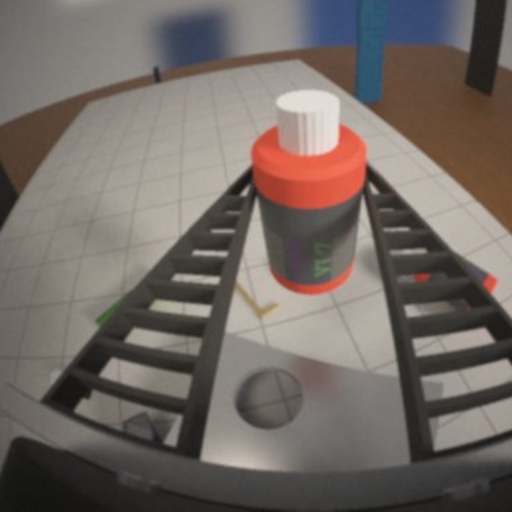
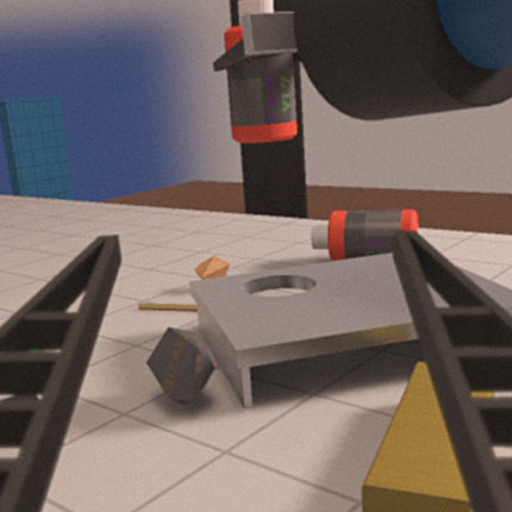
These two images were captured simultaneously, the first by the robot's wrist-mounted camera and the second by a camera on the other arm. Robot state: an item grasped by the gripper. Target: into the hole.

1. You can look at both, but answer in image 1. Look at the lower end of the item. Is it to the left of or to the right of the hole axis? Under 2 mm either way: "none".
Right
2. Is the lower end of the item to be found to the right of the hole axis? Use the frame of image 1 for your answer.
Yes
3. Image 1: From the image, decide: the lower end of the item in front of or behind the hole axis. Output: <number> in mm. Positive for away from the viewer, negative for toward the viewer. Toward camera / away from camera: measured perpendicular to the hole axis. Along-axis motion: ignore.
34
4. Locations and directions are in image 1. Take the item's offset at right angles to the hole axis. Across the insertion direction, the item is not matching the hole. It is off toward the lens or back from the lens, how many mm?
Back from the lens, 34 mm.
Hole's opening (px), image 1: [267, 397]
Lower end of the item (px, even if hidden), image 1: [311, 262]
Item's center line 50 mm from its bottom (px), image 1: [308, 152]
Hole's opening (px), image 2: [278, 285]
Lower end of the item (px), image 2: [264, 139]
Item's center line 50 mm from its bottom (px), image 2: [257, 34]
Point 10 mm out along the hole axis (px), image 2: [277, 264]
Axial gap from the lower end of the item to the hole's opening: 64 mm
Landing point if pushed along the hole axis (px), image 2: [272, 261]
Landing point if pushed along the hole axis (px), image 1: [312, 332]
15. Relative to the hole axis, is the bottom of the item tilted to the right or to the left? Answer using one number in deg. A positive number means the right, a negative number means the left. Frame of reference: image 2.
0.0
